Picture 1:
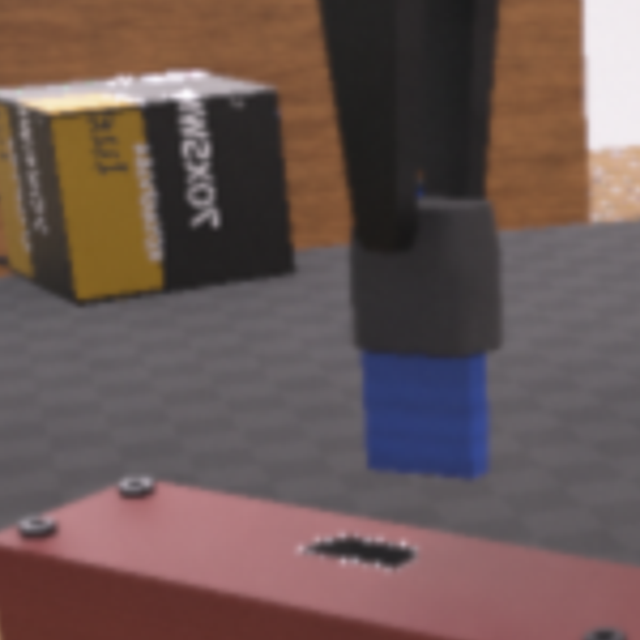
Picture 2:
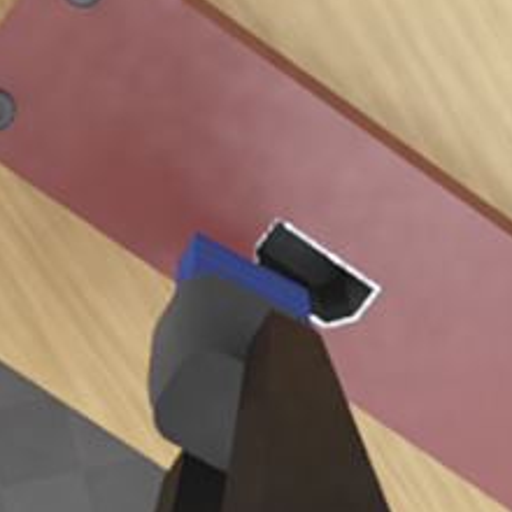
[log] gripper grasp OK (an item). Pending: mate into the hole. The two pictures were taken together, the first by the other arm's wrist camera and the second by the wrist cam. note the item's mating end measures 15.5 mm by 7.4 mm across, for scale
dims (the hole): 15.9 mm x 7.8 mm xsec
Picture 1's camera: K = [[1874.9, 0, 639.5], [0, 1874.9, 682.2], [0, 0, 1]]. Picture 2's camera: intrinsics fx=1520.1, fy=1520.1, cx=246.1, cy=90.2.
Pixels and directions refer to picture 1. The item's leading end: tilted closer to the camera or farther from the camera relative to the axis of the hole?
Closer
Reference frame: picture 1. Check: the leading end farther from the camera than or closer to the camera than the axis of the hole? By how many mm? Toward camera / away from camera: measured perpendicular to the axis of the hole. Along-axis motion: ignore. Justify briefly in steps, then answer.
Picture 1: leading end at [433, 469], hole at [364, 551]
Picture 2: leading end at [236, 284], hole at [309, 278]
Let g be the gap along the axis, d the offset away from picture 1's camera, and s the offset to the right in picture 1
s ≈ 9.8 mm
In picture 1 it looks 9.8 mm out along the axis: 0.94 g + 0.34 d - 0.01 s = 9.8
In picture 2 it looks -1.5 mm out along the axis: 0.33 g + 0.92 d - 0.22 s = -1.5
Solving: g = 11.8 mm, d = -3.5 mm
Final answer: Closer, 3.5 mm
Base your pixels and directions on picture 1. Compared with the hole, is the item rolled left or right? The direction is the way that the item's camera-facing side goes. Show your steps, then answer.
Across its leading end, its midline runs from [381, 464] to [486, 474]
Matched to the hole, that would run from [385, 463] to [483, 475]
So it's rolled about 6° right
Final answer: Right
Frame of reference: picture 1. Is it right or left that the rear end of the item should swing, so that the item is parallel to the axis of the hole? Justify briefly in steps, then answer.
Leading end at [433, 469]
30 mm back along its center line: [424, 231]
If it were straight, that would be at [416, 234]
The difference has a component of 8.2 px right
At about 8.16 px/mm, that's 8.2 / 8.16 = 1.0 mm
Its rear end leans asin(1.0 / 30) = 2° that way, so its leading end points left
Final answer: Left
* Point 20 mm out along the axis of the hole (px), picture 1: [351, 404]
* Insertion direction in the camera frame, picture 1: [0.03, 0.91, 0.41]
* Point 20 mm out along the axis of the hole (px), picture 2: [324, 333]
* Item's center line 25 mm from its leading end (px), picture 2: [237, 381]
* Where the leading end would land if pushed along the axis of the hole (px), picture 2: [232, 254]
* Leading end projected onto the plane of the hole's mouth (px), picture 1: [440, 554]
